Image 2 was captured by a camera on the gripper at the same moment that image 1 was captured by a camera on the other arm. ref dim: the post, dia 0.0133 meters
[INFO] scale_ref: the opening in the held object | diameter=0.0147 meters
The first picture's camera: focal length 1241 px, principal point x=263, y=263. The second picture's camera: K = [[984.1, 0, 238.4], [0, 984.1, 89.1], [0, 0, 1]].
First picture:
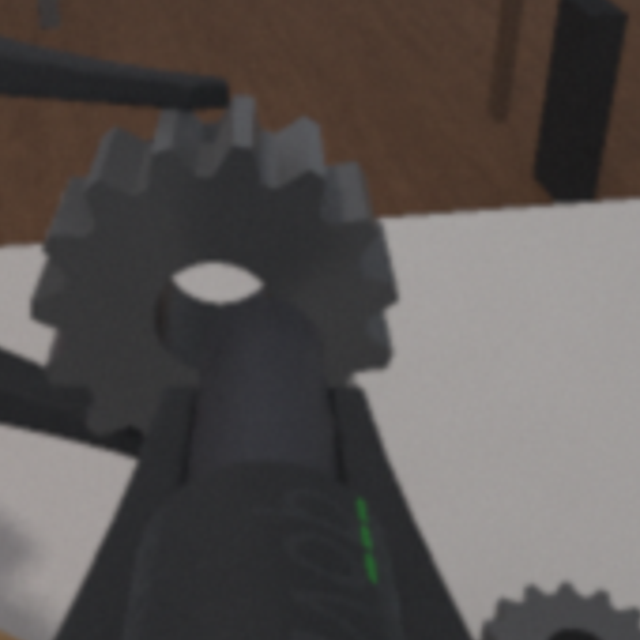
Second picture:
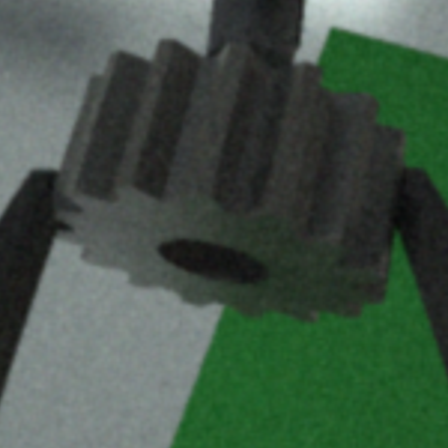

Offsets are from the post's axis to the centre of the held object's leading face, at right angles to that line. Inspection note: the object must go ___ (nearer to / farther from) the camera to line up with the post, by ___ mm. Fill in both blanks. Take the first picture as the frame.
Nearer to, 0.9 mm
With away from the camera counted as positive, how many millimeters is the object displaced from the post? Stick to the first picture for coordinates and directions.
0.9 mm
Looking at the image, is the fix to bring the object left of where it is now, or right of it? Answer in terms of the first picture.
The fix is to bring it right.
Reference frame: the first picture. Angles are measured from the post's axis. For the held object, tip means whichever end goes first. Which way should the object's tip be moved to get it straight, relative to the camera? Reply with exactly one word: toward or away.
toward
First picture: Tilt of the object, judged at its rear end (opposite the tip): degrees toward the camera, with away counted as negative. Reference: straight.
7°
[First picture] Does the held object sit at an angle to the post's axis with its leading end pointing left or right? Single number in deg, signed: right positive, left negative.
1
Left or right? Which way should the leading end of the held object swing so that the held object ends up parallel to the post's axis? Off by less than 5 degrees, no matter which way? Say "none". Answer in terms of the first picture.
none
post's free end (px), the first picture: x=263, y=354
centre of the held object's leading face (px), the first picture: x=214, y=319
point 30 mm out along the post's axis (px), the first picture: x=263, y=272
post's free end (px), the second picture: x=249, y=66
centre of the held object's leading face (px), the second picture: x=246, y=128
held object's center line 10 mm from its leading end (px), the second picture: x=229, y=194
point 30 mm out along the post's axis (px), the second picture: x=230, y=259
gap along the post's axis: 0.0131 m
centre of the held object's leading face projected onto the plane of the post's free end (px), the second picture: x=254, y=46
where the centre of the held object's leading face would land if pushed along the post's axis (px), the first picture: x=210, y=359
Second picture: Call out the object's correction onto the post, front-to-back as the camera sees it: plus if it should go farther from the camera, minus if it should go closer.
+5.9 mm
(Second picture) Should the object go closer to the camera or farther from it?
Farther
